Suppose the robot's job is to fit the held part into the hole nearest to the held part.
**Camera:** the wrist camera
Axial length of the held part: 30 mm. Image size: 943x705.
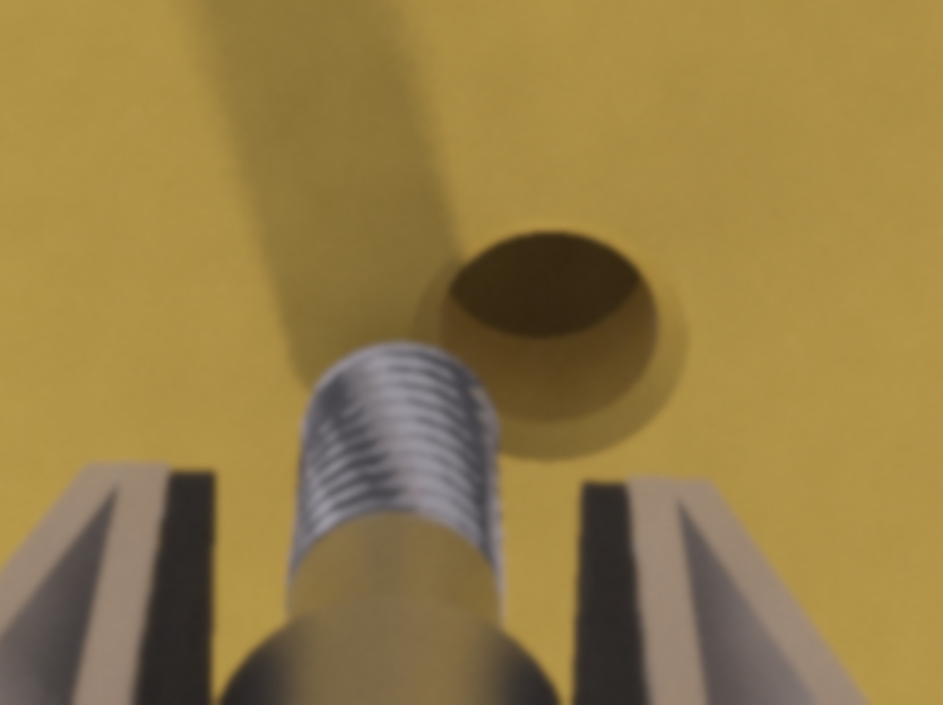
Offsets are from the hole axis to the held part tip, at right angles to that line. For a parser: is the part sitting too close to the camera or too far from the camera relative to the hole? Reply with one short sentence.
It is too far from the camera.
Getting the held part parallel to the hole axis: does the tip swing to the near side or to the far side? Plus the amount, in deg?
Near side, 5.9°
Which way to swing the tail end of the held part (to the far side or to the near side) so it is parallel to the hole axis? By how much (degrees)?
Far side, 5.9°
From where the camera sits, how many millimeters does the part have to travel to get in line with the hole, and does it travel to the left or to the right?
6.1 mm, to the right
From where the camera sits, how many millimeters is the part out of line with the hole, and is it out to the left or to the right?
6.1 mm, to the left
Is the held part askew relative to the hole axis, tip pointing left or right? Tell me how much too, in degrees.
Right, 0.8°
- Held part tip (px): (400, 428)
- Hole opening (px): (549, 342)
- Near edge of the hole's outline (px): (546, 244)
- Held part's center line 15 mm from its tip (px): (393, 639)
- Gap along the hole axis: 1.7 mm
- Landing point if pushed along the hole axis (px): (400, 403)
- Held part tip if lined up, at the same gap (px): (551, 367)
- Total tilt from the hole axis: 6.0°
